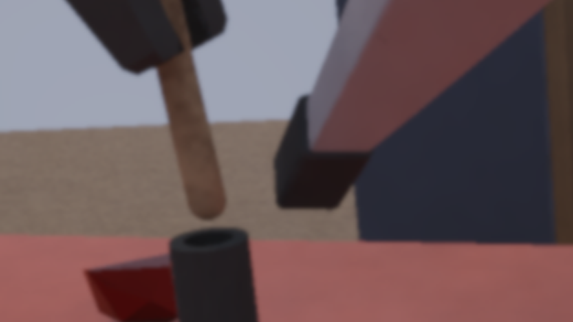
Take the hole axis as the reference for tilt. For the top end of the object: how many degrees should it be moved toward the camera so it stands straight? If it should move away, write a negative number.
+8.9°
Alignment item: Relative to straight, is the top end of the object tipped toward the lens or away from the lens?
The top end is tipped 8.9° away from the lens.
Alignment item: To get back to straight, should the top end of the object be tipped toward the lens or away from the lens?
The top end should be tipped 8.9° toward the lens.
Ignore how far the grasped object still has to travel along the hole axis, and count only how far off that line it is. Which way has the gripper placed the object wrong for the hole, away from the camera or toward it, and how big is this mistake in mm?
Away from the camera, 2.3 mm.
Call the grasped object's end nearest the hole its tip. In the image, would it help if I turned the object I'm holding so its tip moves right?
No
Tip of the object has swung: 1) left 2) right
2
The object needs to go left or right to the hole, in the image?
Left
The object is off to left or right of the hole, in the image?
Right
